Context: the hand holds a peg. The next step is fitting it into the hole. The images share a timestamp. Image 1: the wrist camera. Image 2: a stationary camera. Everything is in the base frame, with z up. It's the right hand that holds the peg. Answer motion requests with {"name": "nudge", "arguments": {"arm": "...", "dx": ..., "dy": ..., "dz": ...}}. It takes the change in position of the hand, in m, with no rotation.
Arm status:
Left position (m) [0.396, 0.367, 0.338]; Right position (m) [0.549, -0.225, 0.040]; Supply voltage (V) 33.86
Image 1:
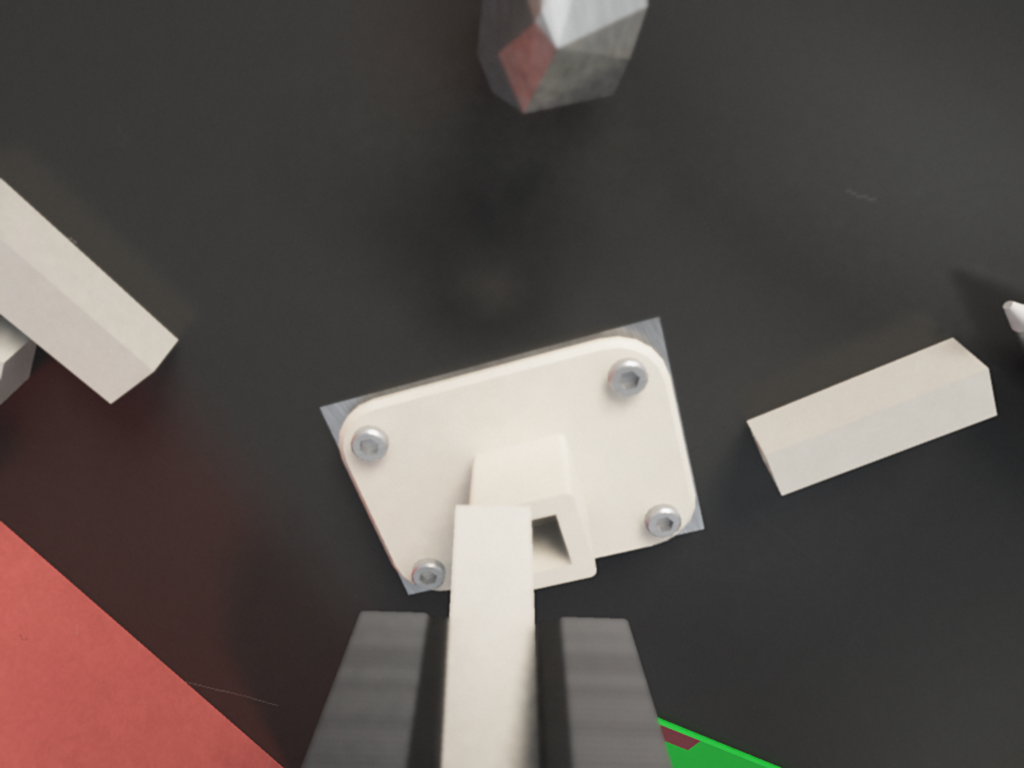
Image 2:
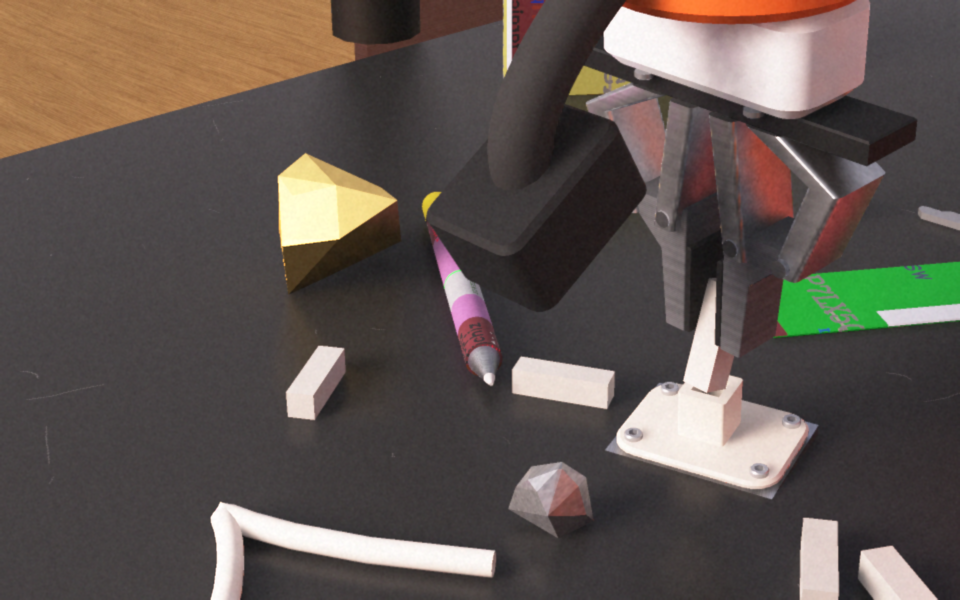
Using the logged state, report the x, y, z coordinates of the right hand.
[0.549, -0.225, 0.040]
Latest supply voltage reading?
33.86 V
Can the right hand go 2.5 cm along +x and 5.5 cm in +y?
{"name": "nudge", "arguments": {"arm": "right", "dx": 0.025, "dy": 0.055, "dz": 0.000}}
